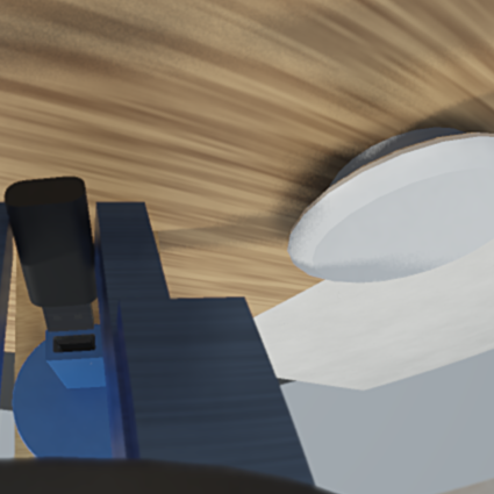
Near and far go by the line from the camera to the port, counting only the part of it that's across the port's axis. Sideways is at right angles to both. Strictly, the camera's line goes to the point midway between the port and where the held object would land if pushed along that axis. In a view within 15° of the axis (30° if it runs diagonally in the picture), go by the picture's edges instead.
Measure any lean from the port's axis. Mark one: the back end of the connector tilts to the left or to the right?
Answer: right
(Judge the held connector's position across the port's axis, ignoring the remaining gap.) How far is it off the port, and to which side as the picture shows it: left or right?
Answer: 1.4 mm to the right
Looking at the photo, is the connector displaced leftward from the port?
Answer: No
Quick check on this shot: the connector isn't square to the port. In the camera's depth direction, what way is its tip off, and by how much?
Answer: Toward the camera, 20.1°
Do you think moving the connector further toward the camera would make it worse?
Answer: Yes
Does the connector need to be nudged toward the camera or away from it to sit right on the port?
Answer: Away from it
